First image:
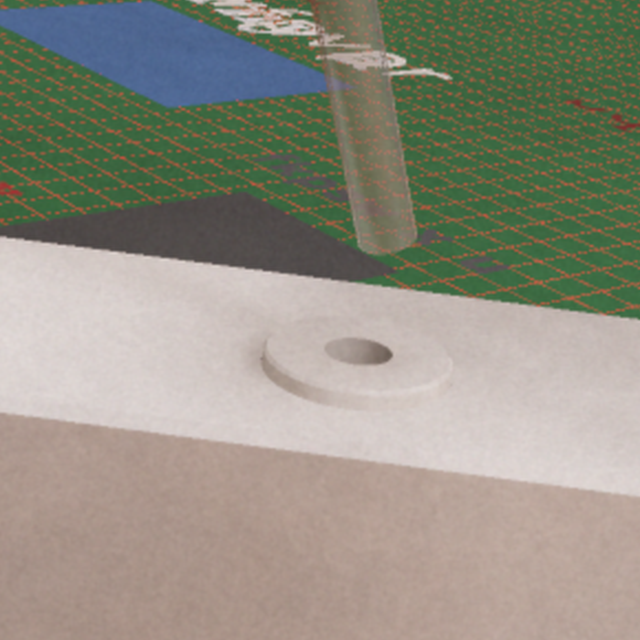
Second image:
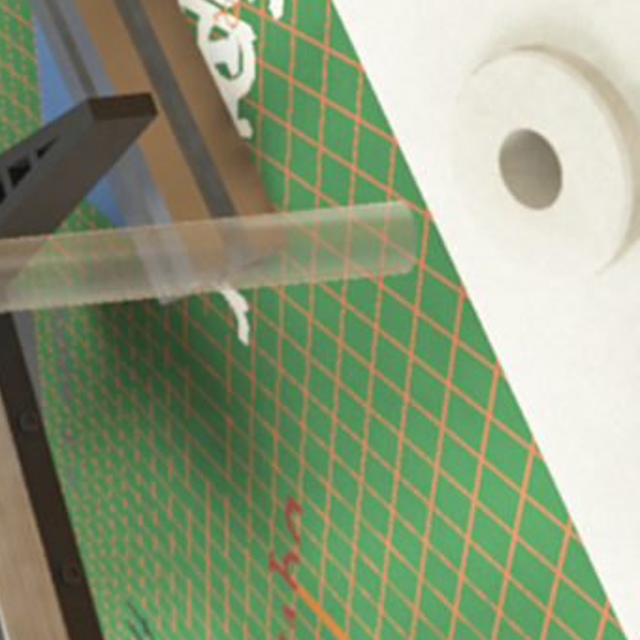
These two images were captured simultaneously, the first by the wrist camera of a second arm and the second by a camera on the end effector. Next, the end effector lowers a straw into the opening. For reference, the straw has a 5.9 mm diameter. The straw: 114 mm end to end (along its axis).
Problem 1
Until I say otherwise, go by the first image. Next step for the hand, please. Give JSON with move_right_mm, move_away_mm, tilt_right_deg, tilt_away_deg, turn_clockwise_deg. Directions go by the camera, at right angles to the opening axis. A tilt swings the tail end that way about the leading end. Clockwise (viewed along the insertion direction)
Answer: {"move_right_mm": -1.7, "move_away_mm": 1.2, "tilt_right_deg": 16, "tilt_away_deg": 10, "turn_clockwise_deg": 0}
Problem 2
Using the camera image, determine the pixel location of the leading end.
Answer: (387, 239)
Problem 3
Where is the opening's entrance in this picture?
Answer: (358, 351)
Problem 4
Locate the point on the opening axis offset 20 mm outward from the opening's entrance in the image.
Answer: (379, 161)
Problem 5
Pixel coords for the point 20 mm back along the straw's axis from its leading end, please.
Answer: (351, 43)
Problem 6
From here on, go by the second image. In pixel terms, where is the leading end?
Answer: (402, 237)
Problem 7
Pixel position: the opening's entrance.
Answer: (529, 169)
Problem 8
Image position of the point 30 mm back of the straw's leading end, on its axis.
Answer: (41, 272)
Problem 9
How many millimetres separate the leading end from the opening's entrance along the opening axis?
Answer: 12.7 mm
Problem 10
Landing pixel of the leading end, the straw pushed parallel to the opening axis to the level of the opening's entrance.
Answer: (529, 192)
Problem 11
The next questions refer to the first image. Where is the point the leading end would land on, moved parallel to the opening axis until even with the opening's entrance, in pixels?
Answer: (373, 358)
